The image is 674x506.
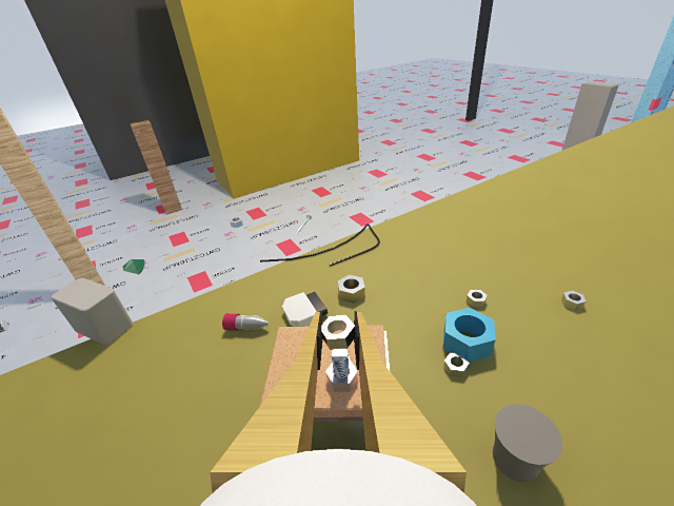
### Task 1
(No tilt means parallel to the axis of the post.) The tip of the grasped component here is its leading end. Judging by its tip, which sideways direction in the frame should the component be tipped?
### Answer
Left
